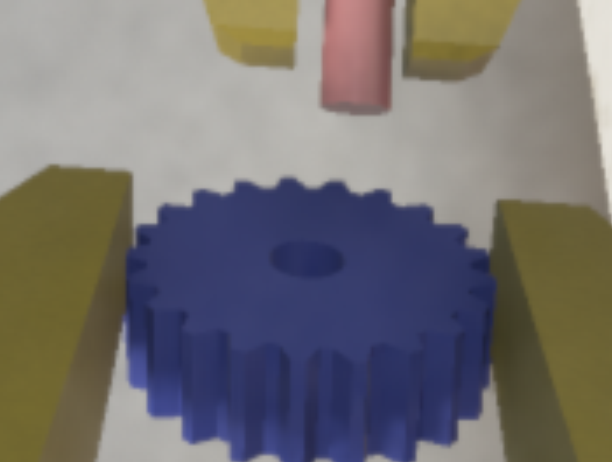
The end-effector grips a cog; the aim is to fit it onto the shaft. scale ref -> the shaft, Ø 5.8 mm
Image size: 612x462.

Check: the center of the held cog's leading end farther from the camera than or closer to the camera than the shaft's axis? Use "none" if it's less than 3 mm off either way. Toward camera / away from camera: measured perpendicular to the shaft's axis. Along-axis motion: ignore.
none
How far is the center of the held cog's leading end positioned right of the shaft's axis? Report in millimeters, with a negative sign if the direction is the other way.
-3.3
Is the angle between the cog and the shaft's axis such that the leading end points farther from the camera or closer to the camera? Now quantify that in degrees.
closer, 34°
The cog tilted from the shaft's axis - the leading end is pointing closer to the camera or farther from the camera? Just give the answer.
closer
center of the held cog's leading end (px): [306, 259]
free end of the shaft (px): [355, 108]
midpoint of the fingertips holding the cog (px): [307, 238]
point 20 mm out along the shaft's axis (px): [345, 358]
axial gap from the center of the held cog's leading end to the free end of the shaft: 12.7 mm
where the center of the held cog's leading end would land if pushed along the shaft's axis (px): [314, 102]
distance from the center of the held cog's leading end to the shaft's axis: 3.8 mm
